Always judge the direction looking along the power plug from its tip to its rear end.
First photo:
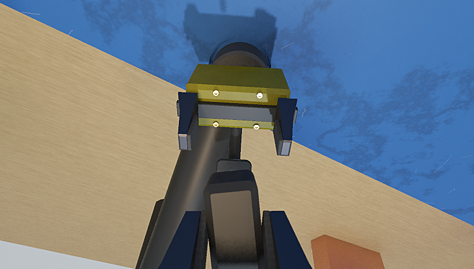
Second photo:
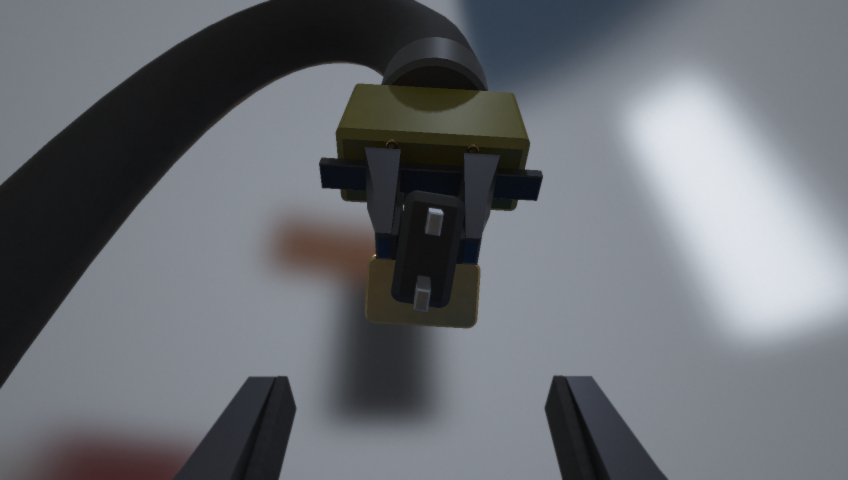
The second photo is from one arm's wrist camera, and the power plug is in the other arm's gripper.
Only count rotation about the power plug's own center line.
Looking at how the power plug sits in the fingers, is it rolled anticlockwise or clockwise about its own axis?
clockwise
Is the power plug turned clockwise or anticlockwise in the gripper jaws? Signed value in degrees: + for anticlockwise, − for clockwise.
-6
